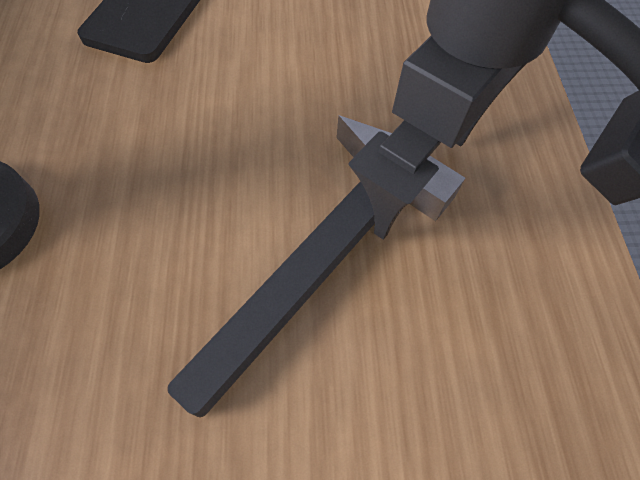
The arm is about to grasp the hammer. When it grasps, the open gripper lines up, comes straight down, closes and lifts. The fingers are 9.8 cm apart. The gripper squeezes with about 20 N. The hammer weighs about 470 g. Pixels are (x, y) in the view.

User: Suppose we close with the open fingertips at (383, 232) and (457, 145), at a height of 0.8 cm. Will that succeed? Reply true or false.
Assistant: true
